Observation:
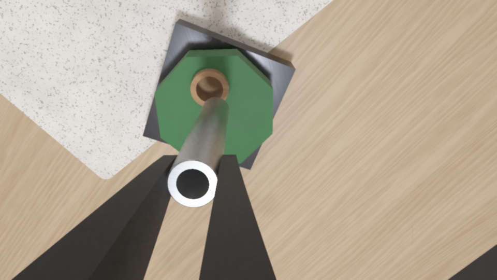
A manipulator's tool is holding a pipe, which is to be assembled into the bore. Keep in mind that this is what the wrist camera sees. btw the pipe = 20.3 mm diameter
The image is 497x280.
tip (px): (215, 110)
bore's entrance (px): (209, 89)
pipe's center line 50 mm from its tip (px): (210, 127)
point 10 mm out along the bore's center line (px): (208, 93)
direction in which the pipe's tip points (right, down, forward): [-0.02, -0.29, 0.96]

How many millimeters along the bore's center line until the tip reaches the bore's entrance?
Can't tell exactly at this size: roughly 19 to 49 mm. A closer look would settle it.
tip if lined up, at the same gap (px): (207, 101)
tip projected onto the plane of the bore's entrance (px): (217, 98)

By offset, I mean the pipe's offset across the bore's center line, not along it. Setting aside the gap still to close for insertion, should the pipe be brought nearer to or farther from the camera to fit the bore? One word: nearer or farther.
nearer

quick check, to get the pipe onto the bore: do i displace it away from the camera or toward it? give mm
toward the camera, 6 mm

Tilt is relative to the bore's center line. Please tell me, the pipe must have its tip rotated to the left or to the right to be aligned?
To the left.

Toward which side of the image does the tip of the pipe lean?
Right

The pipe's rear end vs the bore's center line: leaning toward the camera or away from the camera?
toward
